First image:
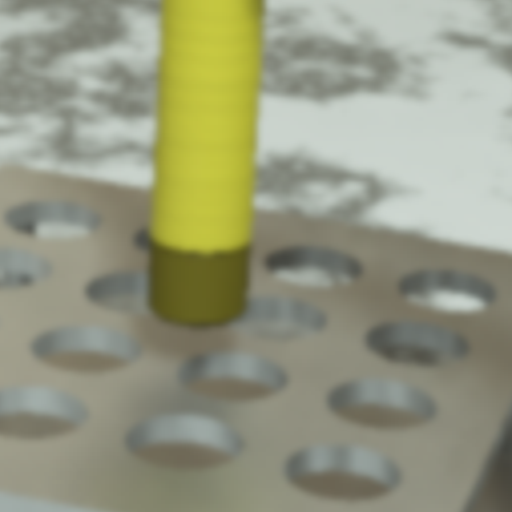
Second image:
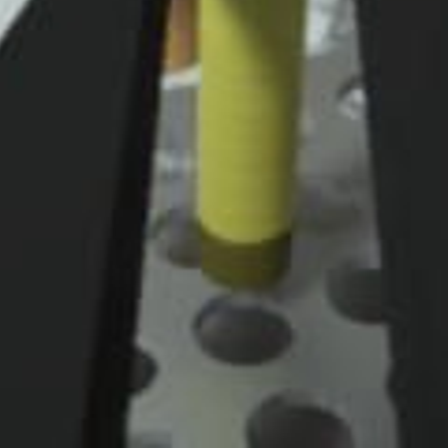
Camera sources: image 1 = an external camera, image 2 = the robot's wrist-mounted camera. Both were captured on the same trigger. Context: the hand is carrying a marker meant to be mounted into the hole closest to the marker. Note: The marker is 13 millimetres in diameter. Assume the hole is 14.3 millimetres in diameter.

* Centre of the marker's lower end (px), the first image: (196, 312)
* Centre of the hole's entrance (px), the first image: (232, 376)
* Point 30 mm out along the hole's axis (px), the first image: (250, 157)
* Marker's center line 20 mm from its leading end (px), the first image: (204, 164)
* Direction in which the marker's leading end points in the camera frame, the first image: [-0.08, 0.97, 0.24]
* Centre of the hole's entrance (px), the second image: (244, 327)
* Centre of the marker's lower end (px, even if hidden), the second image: (244, 263)
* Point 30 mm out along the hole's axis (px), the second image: (242, 181)
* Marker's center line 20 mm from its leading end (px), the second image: (248, 159)
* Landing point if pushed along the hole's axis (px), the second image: (244, 294)
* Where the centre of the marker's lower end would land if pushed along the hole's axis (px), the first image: (193, 360)
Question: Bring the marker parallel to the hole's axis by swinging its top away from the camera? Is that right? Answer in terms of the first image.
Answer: No
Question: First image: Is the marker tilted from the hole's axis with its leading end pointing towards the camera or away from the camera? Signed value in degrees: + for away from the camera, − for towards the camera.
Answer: -3
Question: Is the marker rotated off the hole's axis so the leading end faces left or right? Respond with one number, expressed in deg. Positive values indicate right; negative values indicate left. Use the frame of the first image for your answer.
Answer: 1
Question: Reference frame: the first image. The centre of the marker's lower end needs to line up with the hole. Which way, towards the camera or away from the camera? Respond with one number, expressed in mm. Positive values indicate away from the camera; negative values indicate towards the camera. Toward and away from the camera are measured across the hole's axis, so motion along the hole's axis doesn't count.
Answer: -3.8
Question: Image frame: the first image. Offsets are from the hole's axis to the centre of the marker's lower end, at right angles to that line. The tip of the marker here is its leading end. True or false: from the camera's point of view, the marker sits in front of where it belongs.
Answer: False
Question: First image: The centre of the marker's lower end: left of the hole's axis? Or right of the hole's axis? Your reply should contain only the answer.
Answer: Left
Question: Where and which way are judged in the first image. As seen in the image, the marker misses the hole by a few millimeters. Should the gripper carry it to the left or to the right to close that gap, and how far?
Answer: To the right, 5.2 mm
